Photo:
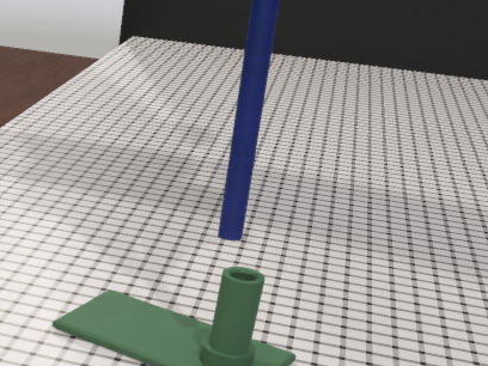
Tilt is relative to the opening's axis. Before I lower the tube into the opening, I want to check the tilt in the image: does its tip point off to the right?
Yes
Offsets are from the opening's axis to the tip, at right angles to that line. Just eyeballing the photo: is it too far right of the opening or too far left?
It's too far left.
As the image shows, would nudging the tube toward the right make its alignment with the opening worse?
No
